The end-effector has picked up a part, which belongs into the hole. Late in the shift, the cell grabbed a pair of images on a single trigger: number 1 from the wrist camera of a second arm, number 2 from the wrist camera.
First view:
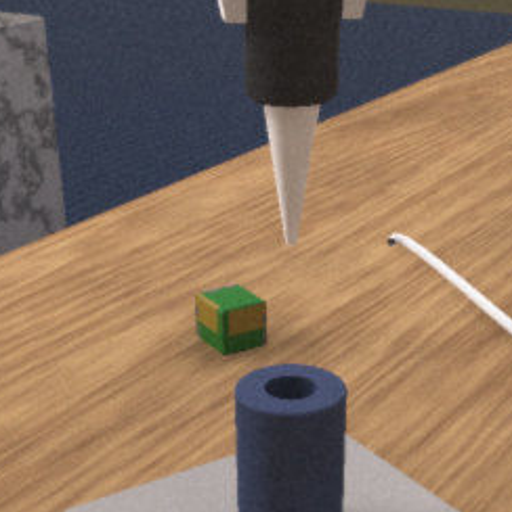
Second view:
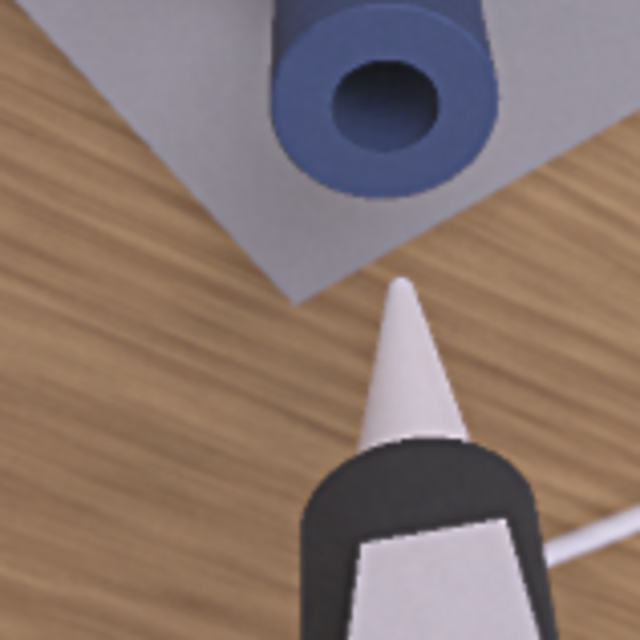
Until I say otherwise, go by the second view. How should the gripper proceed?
It's lined up and straight, so slide it straight in.
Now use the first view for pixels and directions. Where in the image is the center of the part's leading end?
(291, 243)
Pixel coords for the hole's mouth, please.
(290, 387)
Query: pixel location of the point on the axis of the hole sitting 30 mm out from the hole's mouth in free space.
(291, 251)
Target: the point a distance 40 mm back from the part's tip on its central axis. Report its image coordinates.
(292, 26)
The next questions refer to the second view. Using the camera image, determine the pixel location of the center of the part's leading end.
(400, 288)
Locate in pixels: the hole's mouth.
(385, 106)
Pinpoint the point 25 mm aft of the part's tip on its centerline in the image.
(417, 490)
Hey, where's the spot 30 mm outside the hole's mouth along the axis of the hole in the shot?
(399, 277)
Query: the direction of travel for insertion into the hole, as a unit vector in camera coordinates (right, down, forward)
[-0.18, -0.50, 0.85]
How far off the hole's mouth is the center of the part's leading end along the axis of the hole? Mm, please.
31.6 mm
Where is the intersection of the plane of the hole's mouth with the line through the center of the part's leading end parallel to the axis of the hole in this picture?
(385, 106)
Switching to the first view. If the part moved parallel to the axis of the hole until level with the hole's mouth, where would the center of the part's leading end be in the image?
(290, 387)
